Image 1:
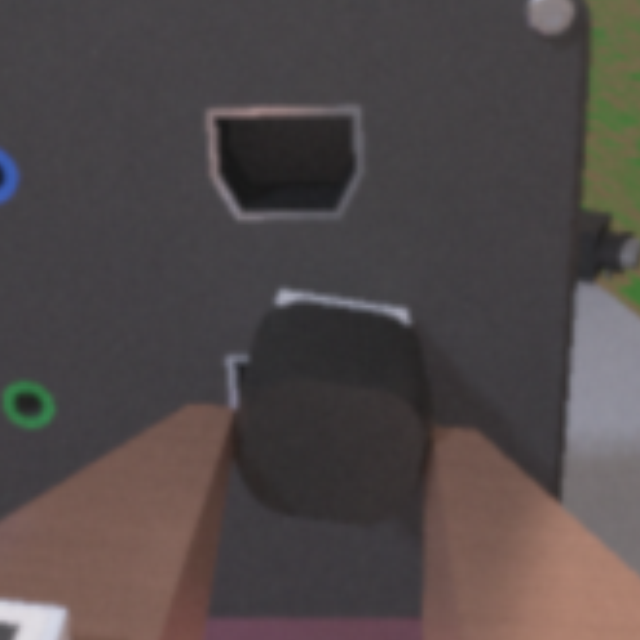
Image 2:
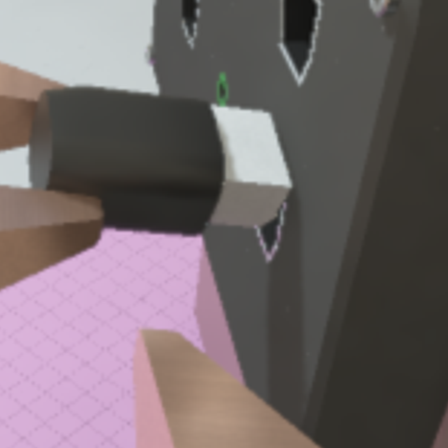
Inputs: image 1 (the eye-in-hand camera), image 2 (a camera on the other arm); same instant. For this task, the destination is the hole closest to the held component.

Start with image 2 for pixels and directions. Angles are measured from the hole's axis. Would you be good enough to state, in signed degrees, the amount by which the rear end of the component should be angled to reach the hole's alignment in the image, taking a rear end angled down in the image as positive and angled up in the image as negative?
+7.6°

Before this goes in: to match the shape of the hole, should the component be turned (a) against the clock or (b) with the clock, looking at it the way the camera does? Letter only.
a

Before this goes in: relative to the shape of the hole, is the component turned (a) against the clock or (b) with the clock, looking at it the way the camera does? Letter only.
b

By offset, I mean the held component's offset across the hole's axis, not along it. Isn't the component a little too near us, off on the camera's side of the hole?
Yes

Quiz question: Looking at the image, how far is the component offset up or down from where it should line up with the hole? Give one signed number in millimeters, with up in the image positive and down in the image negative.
+5.1 mm

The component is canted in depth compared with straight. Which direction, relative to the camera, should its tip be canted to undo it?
Toward the camera

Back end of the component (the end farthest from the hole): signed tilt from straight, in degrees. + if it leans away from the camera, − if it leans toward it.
-8.9°
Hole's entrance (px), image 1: [299, 402]
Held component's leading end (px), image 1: [335, 344]
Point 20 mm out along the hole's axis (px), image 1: [287, 485]
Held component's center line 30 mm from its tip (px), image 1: [332, 426]
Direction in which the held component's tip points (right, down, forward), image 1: [-0.08, -0.35, 0.93]
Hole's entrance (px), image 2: [266, 206]
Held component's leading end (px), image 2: [266, 175]
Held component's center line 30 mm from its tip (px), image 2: [89, 157]
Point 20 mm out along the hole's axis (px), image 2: [152, 211]
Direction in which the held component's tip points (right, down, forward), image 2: [0.96, 0.06, 0.26]
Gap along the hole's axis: 2.6 mm
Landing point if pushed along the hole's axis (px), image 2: [282, 175]
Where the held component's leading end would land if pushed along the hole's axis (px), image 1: [336, 335]

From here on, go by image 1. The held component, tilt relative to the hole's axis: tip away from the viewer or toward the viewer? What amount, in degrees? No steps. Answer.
Away, 11.6°

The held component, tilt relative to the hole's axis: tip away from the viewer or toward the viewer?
Away
